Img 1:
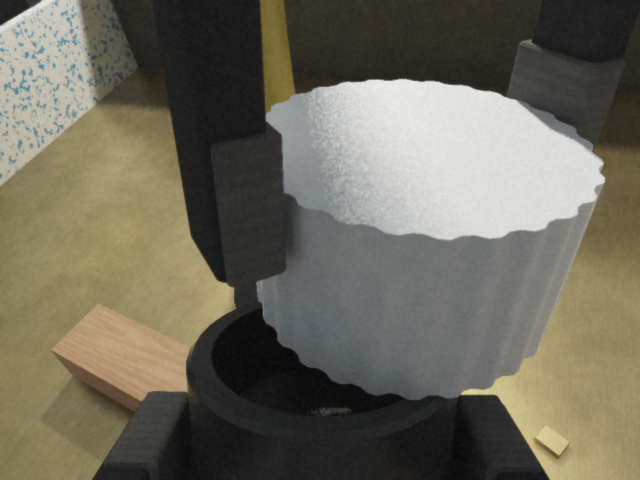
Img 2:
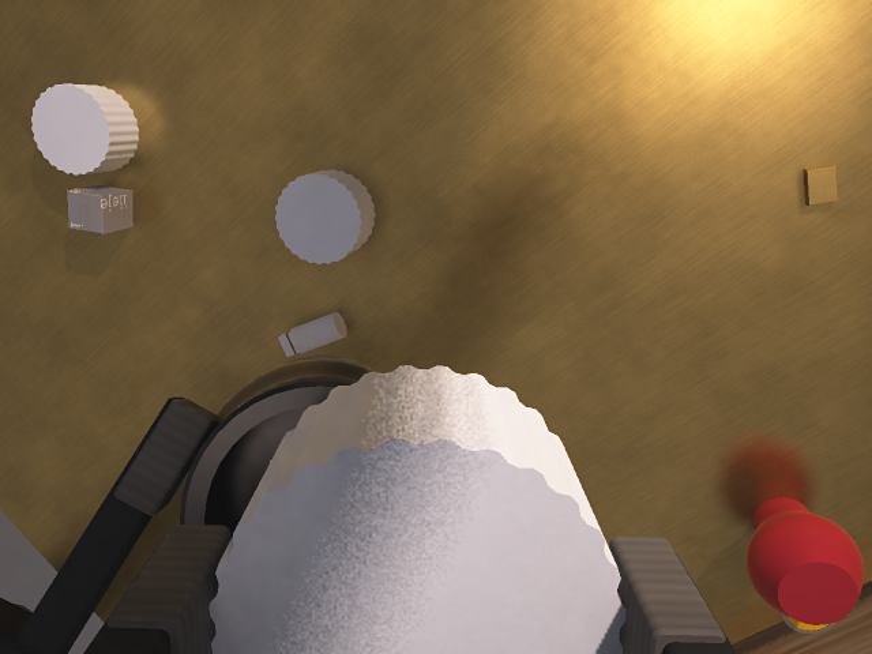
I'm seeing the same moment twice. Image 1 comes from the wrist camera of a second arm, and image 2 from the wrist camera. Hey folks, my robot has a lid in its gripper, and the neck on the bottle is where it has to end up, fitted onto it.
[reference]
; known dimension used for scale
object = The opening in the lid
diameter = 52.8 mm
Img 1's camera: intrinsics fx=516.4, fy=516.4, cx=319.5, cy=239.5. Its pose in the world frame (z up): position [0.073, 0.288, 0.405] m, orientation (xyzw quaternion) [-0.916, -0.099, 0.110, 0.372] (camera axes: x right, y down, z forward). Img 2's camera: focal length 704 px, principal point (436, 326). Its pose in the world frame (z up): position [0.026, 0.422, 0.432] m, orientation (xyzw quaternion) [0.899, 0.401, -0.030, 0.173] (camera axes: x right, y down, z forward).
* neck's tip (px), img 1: (322, 345)
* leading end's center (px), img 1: (398, 281)
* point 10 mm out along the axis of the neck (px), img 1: (323, 297)
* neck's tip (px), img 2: (318, 515)
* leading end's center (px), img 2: (421, 515)
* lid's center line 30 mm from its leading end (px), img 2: (418, 623)
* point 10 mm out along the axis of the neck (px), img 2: (317, 529)
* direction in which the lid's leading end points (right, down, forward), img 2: [0.00, -0.24, 0.97]
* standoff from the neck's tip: 8.8 mm
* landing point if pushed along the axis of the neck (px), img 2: (415, 504)
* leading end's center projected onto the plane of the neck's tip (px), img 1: (396, 320)
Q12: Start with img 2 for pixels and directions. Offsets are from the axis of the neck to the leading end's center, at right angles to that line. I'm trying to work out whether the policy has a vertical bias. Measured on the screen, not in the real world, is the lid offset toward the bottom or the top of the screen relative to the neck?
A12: Top
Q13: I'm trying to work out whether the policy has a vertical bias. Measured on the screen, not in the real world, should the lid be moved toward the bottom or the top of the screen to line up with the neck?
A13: Bottom
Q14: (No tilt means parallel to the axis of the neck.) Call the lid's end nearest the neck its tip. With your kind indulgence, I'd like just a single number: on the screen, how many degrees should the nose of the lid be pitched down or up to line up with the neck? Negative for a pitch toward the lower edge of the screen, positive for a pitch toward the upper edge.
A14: -15°
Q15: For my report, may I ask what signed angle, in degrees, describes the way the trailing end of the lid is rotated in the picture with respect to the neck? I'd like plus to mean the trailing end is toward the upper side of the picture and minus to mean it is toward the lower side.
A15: -15°
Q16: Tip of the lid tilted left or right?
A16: Right
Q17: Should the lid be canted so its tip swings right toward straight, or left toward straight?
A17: Left
